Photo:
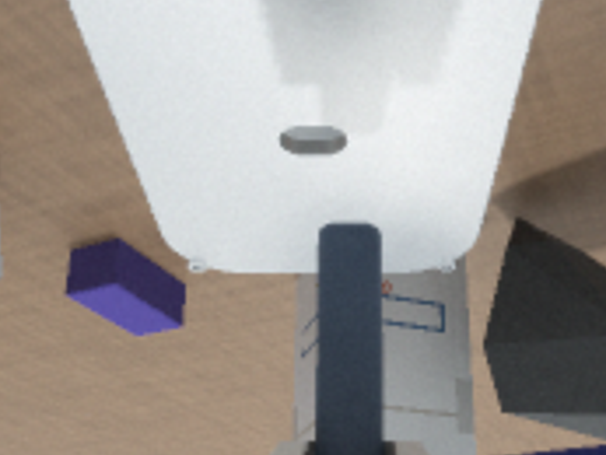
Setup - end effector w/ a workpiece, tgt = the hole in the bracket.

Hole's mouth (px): (313, 141)
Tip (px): (349, 231)
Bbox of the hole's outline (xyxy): [279, 125, 347, 156]
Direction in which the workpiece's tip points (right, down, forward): [0.00, -0.94, 0.35]
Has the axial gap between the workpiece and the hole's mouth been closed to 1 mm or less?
No
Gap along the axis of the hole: 18 mm
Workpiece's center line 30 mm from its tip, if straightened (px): (349, 406)
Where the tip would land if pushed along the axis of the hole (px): (349, 141)
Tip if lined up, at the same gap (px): (311, 231)
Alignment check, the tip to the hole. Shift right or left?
Left
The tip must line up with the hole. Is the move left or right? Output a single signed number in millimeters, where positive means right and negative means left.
-6
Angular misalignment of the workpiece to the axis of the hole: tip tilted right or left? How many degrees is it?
0.0°
